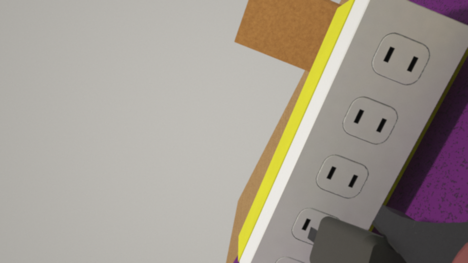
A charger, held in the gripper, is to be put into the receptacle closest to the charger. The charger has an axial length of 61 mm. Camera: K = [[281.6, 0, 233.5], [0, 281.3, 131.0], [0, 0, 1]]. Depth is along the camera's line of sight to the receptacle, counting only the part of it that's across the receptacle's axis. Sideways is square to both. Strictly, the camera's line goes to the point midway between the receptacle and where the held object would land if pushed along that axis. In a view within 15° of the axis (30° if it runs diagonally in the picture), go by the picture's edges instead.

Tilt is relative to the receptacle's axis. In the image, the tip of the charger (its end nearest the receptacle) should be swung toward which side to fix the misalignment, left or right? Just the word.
right
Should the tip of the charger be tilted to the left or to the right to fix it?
The tip should be tilted to the right.
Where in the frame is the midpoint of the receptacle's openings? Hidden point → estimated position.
x=316, y=228
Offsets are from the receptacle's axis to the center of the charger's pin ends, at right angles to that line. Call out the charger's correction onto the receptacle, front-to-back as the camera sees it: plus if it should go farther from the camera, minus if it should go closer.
-2.2 mm
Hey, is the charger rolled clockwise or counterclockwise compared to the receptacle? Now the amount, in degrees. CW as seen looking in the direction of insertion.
0°
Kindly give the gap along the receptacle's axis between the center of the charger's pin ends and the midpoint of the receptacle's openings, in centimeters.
0.51
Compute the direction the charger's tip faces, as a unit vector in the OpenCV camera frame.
[-0.07, 0.13, 0.99]
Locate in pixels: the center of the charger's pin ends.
x=321, y=236
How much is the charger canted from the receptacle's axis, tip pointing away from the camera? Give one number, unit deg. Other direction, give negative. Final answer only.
+15
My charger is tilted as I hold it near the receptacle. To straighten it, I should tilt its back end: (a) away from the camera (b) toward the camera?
a
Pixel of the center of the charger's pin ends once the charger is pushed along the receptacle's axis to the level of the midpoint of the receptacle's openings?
x=318, y=231
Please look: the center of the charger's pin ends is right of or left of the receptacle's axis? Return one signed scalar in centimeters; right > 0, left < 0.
+0.02
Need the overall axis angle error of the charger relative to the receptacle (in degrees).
20
